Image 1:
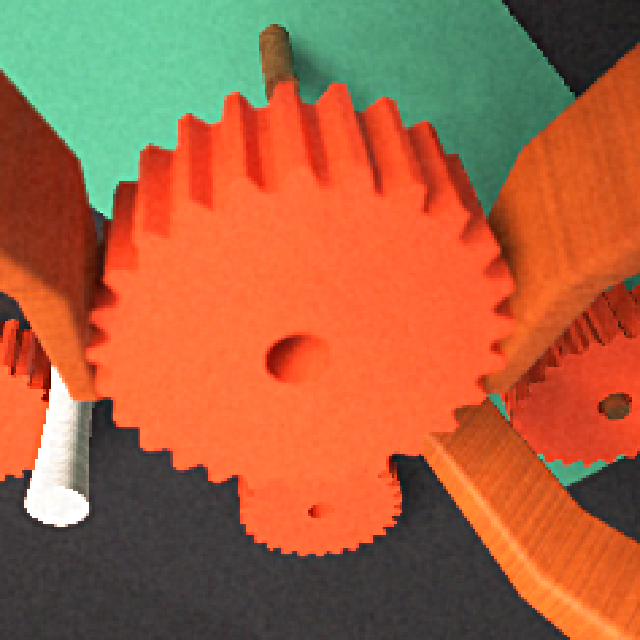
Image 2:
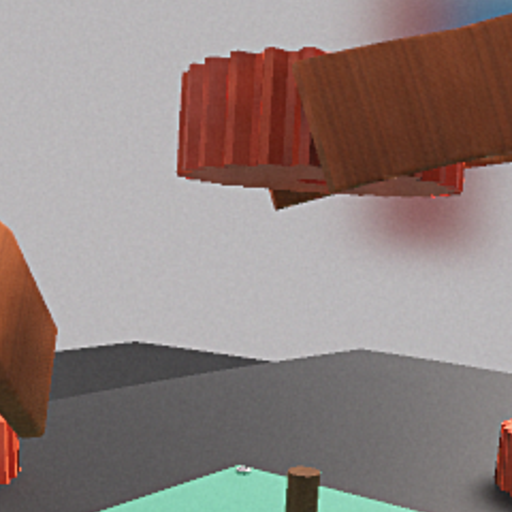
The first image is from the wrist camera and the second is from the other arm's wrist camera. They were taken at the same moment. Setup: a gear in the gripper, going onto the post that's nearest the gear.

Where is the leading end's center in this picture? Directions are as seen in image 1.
(286, 268)
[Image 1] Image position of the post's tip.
(282, 90)
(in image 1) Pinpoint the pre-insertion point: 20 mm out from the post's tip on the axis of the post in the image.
(291, 146)
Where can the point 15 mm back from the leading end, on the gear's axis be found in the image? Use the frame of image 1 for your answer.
(295, 341)
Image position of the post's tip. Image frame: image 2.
(304, 471)
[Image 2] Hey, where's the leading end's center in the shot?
(319, 182)
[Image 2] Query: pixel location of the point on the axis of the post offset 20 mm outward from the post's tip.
(311, 364)
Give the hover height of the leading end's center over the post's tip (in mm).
53.1 mm
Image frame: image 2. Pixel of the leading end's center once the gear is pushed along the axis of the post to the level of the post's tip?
(301, 465)
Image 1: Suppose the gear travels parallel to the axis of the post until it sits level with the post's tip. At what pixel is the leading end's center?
(262, 90)
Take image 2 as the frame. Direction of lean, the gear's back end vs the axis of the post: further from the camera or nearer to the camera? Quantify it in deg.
0°
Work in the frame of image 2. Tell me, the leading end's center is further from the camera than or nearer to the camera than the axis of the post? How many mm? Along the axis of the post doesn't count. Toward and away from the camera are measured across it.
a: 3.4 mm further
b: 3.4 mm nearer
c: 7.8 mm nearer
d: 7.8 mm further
a
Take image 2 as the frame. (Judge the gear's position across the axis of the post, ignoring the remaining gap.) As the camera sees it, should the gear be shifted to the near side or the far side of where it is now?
the near side
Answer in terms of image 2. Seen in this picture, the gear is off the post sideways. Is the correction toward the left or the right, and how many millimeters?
Toward the right, 0.6 mm
